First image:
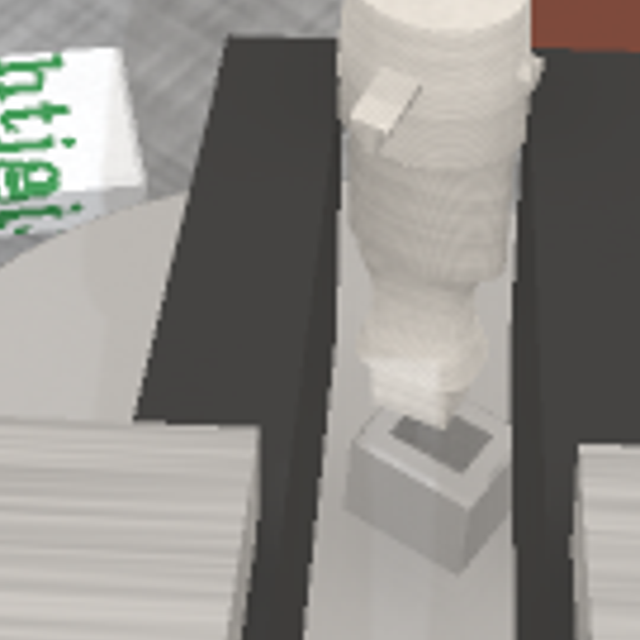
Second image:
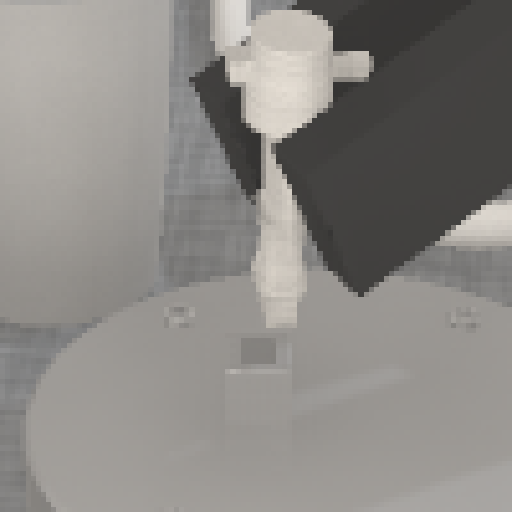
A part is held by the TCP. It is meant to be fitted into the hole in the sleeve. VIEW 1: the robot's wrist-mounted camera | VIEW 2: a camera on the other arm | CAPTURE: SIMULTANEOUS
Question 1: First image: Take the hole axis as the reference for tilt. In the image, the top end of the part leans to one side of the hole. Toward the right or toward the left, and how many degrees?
Toward the left, 3°
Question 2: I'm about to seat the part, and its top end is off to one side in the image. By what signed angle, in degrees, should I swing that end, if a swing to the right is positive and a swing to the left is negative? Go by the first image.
3°
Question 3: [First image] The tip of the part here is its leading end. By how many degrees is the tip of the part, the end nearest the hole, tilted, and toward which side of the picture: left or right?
3° to the right
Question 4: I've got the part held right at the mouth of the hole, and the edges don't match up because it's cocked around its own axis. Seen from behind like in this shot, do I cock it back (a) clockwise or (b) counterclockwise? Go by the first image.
a
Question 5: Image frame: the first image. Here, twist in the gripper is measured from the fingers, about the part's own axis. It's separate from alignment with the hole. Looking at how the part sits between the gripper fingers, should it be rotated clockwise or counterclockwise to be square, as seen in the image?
Counterclockwise
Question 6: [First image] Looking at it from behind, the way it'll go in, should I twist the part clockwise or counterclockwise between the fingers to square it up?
counterclockwise
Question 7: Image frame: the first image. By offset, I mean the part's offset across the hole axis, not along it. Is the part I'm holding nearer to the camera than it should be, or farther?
It's nearer than it should be.
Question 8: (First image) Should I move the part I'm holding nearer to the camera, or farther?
I should move it farther.
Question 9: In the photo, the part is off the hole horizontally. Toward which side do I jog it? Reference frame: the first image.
The right side
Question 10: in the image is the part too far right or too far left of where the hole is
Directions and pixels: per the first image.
too far left
